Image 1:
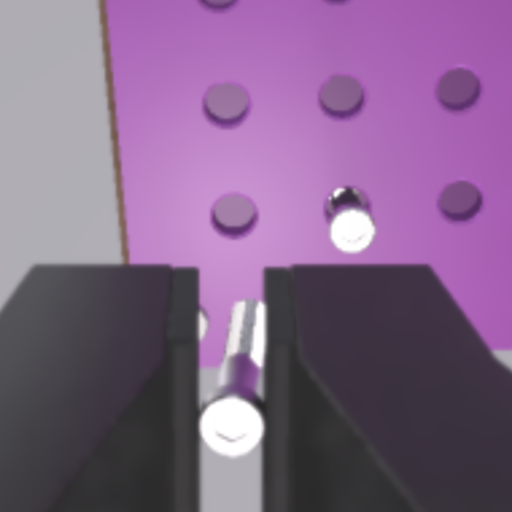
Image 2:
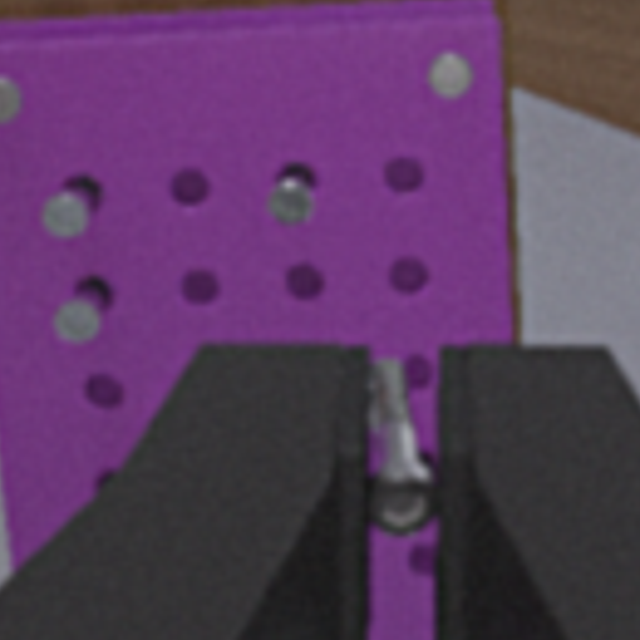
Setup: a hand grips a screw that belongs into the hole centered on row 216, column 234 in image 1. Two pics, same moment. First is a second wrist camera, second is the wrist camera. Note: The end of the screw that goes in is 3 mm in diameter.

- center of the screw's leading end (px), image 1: (249, 315)
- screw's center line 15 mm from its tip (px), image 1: (237, 391)
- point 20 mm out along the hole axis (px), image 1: (234, 279)
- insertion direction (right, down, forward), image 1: [0.00, -0.36, 0.93]
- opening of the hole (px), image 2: (403, 176)
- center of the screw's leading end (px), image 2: (386, 374)
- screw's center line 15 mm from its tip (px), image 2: (397, 464)
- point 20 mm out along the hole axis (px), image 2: (402, 238)
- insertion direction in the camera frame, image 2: [-0.02, -0.20, 0.98]
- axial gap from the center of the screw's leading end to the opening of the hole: 40.8 mm
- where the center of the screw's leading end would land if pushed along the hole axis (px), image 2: (392, 212)
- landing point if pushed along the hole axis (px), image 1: (245, 177)

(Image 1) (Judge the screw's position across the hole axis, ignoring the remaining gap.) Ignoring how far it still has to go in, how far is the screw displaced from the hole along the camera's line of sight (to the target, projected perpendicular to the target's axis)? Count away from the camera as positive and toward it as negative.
-4.1 mm

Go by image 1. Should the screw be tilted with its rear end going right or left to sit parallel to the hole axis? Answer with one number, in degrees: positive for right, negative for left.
4

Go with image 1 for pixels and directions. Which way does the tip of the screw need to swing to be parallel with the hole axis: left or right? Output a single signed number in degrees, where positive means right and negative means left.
-4

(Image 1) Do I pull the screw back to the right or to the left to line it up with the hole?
left

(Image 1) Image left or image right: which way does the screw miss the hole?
Image right

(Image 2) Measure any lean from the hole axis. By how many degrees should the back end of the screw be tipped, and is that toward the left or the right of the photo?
4°, toward the left.
